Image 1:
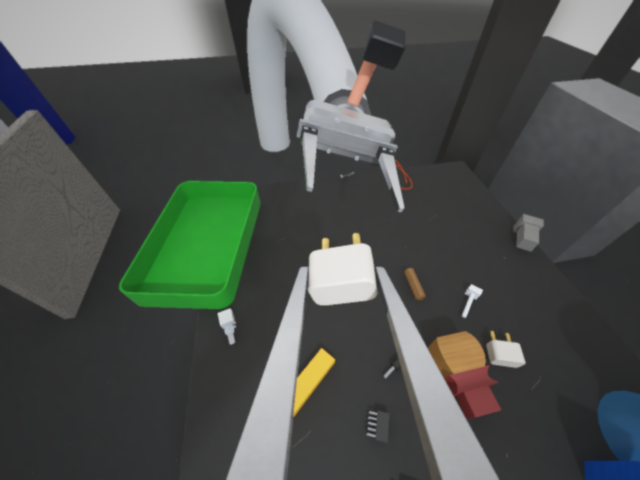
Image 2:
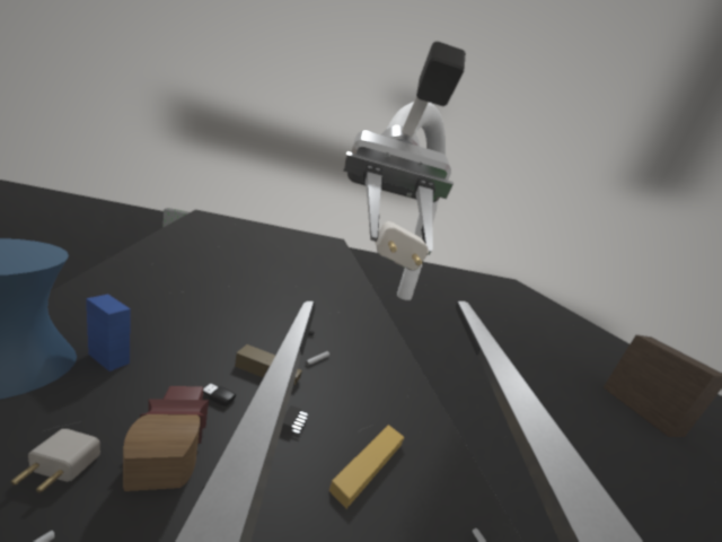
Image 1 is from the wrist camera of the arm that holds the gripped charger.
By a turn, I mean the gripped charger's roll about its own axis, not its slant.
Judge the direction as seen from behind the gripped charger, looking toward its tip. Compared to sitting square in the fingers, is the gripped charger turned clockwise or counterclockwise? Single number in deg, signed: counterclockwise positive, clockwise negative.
14
